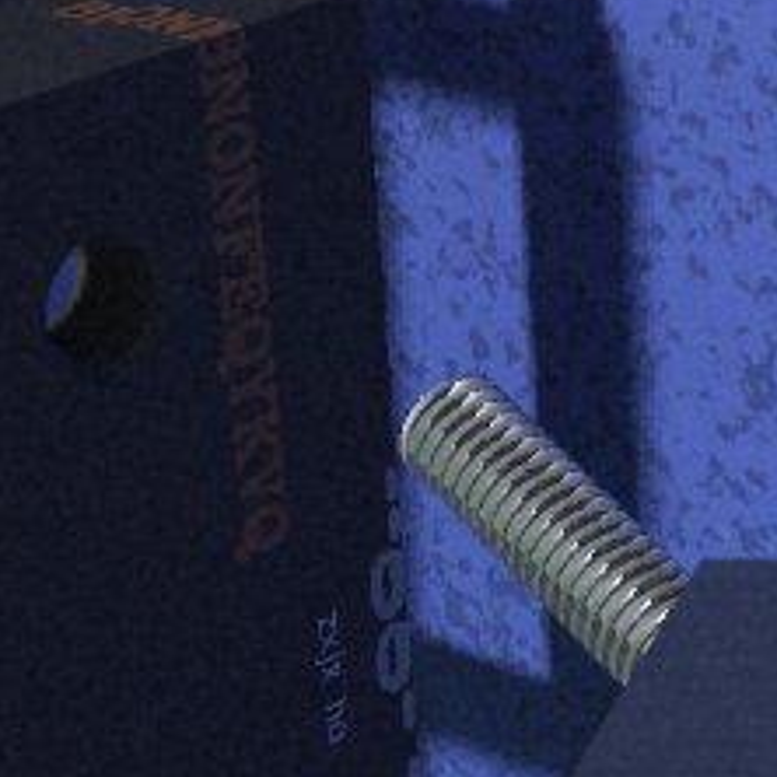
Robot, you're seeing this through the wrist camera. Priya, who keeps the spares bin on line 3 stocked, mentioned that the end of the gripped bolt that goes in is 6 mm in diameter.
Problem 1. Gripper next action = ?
Tilt the gripped bolt's tail end 21° toward the top of the picture, pivoting on its leading end. Shift the gripped bolt 0.6 mm toward the top of the picture and 0.9 mm nearer to the camera. Then guide it straight in.
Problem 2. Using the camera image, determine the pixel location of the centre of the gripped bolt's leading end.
(448, 420)
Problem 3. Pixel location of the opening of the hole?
(112, 304)
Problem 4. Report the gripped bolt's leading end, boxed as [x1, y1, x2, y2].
[397, 372, 497, 469]
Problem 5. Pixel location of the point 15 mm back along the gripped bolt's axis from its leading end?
(627, 601)
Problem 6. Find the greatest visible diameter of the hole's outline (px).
138 px
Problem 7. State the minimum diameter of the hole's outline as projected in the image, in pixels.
102 px
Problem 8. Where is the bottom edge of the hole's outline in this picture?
(89, 369)
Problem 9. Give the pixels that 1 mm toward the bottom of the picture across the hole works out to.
19.0
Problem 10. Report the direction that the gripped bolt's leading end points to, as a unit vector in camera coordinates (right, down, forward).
[-0.66, -0.52, 0.55]
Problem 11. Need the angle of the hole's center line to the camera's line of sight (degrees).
44°
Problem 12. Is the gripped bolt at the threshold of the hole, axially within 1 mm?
no
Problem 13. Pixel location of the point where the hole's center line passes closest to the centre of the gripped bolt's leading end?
(440, 406)
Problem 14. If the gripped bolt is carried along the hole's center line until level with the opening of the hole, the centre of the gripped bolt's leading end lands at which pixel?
(120, 318)
